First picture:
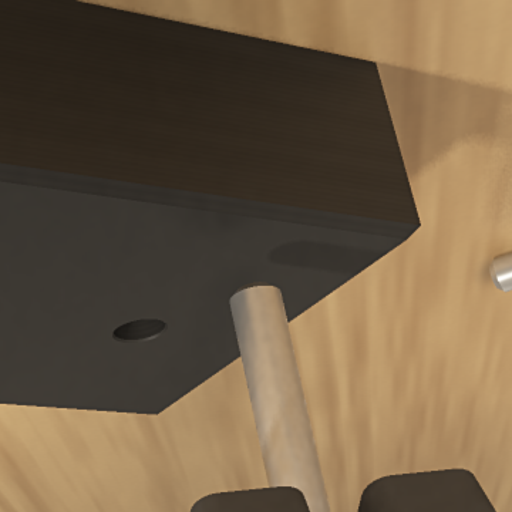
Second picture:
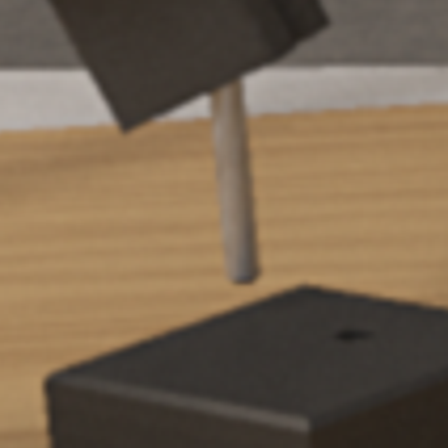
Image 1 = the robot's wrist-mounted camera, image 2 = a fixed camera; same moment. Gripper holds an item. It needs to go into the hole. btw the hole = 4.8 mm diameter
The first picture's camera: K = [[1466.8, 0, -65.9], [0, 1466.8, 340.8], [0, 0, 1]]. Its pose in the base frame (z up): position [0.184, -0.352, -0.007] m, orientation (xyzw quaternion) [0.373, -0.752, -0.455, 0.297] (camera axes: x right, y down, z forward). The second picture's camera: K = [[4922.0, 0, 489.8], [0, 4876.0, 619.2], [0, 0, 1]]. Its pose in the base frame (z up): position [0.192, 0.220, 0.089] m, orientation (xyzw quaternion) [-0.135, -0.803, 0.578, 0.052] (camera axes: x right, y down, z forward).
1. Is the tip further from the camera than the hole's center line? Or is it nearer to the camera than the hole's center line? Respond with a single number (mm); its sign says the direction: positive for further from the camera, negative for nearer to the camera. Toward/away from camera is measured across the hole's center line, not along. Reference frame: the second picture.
11.7
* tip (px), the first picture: (253, 289)
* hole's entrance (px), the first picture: (139, 331)
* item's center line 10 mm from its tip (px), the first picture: (278, 402)
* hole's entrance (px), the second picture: (355, 334)
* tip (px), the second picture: (244, 282)
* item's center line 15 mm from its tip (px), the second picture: (232, 157)
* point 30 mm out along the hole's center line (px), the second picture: (333, 78)
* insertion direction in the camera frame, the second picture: [0.07, 0.94, 0.33]
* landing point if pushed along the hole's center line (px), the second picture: (247, 316)
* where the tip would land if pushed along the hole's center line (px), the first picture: (243, 245)
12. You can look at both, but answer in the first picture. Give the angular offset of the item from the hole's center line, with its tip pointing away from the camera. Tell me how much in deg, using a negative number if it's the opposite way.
0
